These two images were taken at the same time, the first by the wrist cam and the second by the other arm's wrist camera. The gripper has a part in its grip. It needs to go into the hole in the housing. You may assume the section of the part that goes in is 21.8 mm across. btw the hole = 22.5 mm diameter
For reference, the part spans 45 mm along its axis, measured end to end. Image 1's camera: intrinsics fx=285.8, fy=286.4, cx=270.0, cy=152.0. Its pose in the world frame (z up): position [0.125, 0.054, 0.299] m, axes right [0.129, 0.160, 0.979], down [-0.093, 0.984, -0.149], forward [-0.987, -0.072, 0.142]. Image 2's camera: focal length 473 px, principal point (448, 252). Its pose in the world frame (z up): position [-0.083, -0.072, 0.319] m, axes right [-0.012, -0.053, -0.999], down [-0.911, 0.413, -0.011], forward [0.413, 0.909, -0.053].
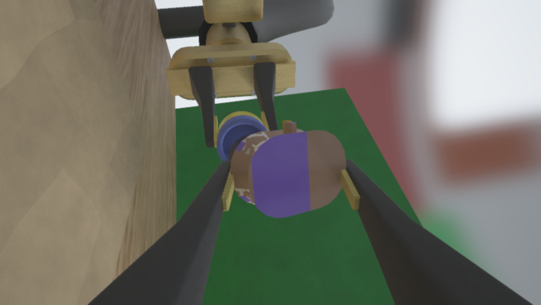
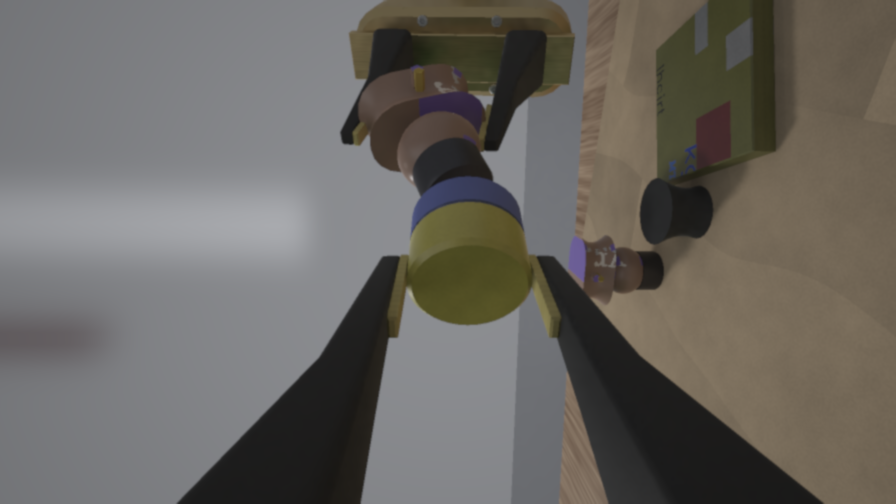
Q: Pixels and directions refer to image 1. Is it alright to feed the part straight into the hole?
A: No. Swing the part's tail end 20.5 degrees left and 6.4 degrees farther from the camera, pivoting on its leading end. Move the part 1.2 mm left and 1.7 mm closer to the camera. Then guide it straight in.
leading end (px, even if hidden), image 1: (249, 157)
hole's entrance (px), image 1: (244, 145)
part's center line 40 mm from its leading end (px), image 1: (294, 170)
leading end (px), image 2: (460, 193)
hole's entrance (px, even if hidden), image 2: (466, 221)
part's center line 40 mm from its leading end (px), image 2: (418, 113)
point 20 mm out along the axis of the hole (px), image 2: (464, 178)
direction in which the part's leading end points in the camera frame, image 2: [0.33, 0.74, -0.58]
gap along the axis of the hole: 14.9 mm
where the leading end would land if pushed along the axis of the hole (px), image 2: (461, 225)
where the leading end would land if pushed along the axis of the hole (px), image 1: (247, 148)
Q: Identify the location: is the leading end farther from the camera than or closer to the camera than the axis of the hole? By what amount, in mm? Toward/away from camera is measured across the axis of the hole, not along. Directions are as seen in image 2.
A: farther, 1.4 mm
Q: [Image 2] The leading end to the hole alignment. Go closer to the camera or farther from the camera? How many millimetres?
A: closer, 1.4 mm
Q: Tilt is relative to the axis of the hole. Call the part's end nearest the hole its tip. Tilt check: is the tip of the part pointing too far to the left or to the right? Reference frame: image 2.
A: right
